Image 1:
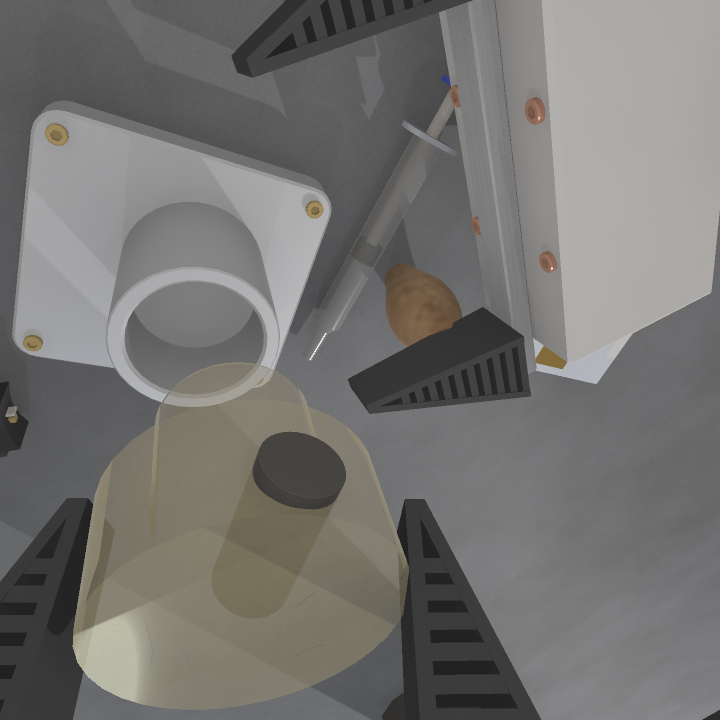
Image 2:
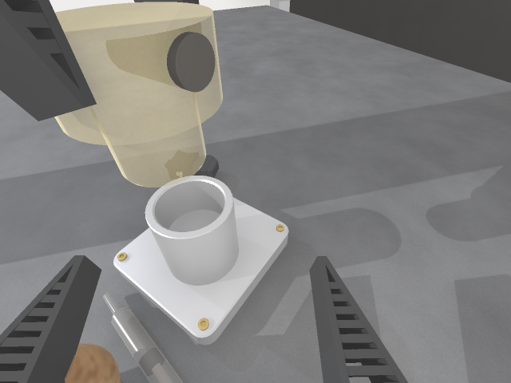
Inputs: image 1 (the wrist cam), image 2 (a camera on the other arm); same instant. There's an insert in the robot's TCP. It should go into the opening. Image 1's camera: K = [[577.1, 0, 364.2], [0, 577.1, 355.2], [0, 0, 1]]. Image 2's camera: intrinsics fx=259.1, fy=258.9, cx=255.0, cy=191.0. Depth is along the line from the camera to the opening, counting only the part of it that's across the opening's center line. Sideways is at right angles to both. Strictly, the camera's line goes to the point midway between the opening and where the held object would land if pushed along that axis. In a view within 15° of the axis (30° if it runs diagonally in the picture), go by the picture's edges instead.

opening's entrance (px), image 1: (196, 343)
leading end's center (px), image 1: (234, 419)
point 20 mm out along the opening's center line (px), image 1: (198, 397)
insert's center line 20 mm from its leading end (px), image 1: (242, 498)
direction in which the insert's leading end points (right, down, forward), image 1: [-0.24, -0.57, 0.78]
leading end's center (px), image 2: (165, 161)
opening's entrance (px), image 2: (189, 202)
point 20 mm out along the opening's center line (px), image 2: (180, 167)
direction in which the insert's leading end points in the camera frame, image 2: [0.03, 0.72, 0.69]
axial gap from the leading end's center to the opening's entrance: 28 mm
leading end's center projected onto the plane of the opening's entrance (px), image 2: (182, 213)
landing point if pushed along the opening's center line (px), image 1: (225, 341)
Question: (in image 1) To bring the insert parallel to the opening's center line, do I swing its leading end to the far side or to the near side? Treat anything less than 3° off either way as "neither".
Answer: neither
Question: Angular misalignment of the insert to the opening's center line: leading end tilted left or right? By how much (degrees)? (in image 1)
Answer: 0°
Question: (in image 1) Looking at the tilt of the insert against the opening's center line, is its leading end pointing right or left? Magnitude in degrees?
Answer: 0°
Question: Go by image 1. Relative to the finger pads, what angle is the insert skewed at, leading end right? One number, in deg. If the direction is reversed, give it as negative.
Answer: -13
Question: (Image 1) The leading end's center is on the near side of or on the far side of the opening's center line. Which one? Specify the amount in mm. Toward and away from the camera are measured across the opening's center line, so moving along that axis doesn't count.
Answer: 0 mm
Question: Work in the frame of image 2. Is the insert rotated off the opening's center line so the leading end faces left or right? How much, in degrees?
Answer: 0°
